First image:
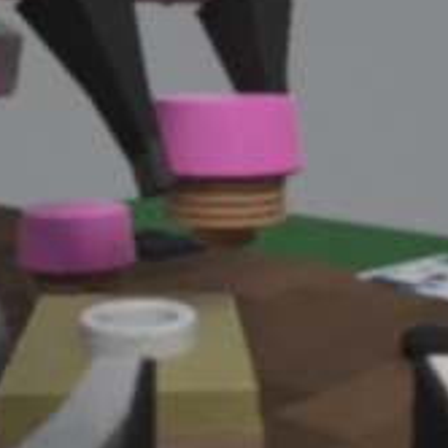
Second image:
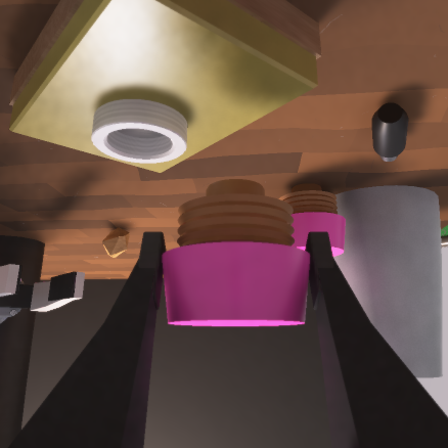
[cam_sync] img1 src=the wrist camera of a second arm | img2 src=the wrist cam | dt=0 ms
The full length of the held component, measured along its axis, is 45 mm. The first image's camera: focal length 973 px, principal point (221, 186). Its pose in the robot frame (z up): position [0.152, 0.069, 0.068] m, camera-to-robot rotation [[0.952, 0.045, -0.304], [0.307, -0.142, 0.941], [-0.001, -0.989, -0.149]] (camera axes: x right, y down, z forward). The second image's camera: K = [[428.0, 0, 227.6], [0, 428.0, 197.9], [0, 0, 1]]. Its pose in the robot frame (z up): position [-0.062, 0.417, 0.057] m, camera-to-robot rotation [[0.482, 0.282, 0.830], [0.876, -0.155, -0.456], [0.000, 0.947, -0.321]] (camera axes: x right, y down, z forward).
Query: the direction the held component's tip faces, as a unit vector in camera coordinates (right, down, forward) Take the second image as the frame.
[0.00, -0.95, 0.32]

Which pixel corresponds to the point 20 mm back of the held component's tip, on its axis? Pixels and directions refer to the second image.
(235, 245)

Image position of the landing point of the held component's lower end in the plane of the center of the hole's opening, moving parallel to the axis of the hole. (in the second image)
(235, 145)

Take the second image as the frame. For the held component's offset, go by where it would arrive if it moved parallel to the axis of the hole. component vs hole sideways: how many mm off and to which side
34.0 mm, right

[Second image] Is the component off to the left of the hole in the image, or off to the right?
It's off to the right.

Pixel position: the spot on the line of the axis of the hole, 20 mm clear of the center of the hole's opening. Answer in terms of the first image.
(137, 246)

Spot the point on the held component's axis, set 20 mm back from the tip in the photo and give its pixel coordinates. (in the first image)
(224, 178)

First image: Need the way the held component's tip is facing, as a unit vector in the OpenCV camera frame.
[0.00, 0.99, 0.15]

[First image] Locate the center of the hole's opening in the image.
(138, 313)

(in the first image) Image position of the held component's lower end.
(224, 241)

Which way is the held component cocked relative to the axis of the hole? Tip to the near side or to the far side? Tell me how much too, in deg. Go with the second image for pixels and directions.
0°

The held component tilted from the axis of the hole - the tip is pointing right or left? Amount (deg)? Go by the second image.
0°

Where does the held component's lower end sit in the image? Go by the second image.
(235, 189)

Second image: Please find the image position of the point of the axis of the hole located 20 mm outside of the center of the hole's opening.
(136, 197)

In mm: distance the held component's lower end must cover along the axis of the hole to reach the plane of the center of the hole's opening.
16.6 mm

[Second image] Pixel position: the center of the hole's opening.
(139, 145)

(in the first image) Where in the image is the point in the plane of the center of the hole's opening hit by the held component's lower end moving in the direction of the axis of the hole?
(224, 293)

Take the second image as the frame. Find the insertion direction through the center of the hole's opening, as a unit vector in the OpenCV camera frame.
[0.00, -0.95, 0.32]

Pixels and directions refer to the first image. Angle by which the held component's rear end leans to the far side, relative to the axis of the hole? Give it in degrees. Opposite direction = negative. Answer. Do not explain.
0

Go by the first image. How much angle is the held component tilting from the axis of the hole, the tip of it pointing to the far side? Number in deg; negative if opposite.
0
